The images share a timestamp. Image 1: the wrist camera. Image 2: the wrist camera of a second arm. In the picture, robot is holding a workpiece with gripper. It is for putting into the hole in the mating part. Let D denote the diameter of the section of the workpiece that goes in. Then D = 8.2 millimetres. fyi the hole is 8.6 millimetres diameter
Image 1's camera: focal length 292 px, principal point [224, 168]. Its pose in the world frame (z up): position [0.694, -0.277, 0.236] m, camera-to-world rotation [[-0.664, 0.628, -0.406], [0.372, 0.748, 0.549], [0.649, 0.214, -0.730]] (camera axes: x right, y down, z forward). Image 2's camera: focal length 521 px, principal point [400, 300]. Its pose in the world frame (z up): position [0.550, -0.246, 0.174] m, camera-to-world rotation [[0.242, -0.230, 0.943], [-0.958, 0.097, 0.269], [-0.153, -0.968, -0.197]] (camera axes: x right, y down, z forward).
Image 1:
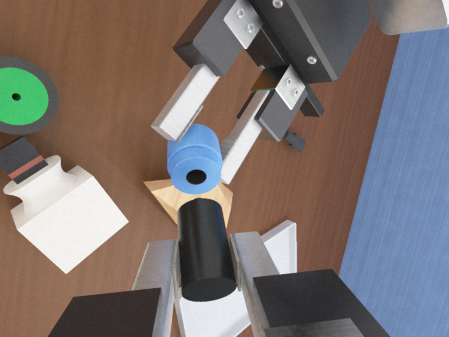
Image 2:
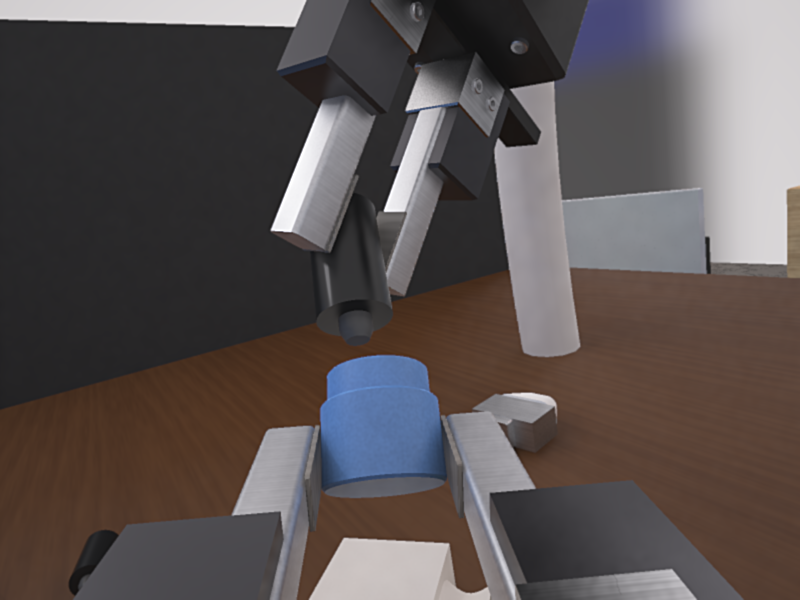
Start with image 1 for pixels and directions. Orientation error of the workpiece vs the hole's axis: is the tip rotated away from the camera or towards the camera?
Towards

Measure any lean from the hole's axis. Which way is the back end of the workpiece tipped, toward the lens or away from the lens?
Away from the lens

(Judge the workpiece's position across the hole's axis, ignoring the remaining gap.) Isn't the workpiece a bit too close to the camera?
No

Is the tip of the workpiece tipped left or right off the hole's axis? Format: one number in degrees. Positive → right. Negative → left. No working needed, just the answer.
-1

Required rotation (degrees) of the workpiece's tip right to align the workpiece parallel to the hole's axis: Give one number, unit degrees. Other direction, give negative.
1
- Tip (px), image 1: [198, 201]
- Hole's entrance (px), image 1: [196, 177]
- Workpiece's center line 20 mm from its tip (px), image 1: [203, 243]
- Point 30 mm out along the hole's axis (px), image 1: [201, 233]
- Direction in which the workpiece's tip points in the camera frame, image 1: [-0.16, -0.70, 0.70]
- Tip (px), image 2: [358, 340]
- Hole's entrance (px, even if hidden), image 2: [377, 373]
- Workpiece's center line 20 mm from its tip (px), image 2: [348, 269]
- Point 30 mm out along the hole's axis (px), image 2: [369, 258]
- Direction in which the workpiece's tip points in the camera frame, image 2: [0.16, 0.86, -0.48]
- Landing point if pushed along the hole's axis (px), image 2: [360, 379]
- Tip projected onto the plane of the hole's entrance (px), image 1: [196, 185]

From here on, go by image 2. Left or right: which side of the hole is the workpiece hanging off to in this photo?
left

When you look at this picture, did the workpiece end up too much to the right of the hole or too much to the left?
left
